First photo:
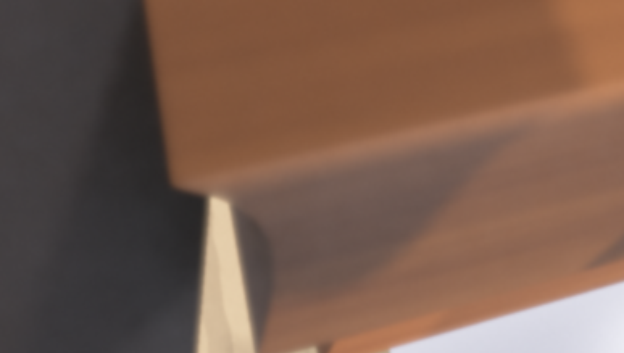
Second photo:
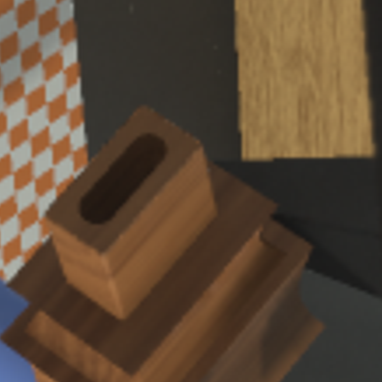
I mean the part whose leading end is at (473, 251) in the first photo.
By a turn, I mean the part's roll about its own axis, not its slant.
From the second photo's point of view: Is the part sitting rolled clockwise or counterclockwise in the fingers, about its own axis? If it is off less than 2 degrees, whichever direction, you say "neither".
clockwise

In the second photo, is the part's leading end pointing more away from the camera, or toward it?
toward

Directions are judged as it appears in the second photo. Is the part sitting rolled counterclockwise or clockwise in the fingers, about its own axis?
clockwise

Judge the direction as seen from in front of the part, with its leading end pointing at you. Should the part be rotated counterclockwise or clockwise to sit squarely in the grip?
counterclockwise

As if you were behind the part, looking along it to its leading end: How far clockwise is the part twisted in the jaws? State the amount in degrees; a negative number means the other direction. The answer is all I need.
-16
